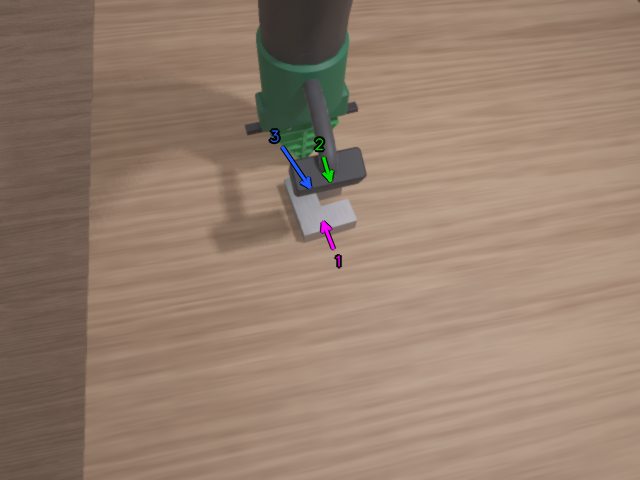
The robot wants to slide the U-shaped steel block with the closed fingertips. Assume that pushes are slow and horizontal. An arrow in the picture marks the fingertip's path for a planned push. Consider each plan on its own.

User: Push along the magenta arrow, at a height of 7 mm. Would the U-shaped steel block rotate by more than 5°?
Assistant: No

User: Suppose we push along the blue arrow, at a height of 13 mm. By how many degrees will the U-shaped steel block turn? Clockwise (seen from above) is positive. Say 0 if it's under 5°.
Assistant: 0
